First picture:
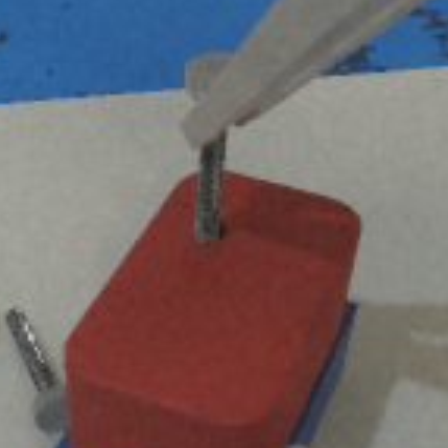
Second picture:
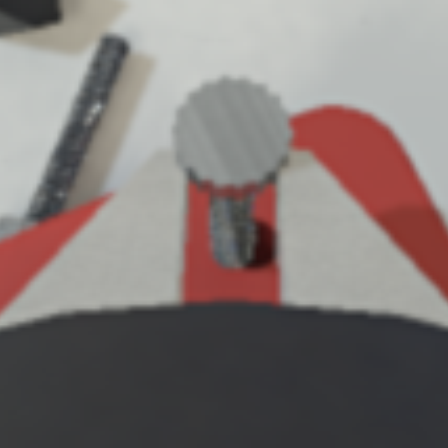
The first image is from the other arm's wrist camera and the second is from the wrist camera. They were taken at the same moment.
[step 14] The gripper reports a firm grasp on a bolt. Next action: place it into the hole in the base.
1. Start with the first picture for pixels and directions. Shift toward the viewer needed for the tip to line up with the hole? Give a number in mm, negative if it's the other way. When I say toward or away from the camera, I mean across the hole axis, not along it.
-2.3
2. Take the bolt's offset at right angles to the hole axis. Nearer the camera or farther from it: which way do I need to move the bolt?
Farther from it.
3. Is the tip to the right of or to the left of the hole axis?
Left
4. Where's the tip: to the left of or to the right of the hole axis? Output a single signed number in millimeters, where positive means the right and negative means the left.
-1.1
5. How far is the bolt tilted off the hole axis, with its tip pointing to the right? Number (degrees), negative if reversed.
0
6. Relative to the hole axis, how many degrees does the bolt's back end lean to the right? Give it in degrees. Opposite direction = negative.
0
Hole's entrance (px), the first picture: (211, 231)
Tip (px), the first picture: (205, 237)
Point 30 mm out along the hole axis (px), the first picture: (223, 97)
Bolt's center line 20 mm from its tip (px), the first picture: (212, 151)
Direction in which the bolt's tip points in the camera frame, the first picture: [0.01, 0.65, 0.76]
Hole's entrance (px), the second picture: (252, 244)
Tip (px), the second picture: (231, 250)
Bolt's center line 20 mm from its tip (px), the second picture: (231, 189)
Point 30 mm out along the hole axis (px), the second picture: (256, 148)
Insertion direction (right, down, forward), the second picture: [0.00, 0.38, 0.93]
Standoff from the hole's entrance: 0.2 mm
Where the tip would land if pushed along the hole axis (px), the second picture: (231, 250)
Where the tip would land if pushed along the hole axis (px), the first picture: (205, 237)
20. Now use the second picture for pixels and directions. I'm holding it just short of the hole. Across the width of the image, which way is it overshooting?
To the left.
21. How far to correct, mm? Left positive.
-2.5 mm
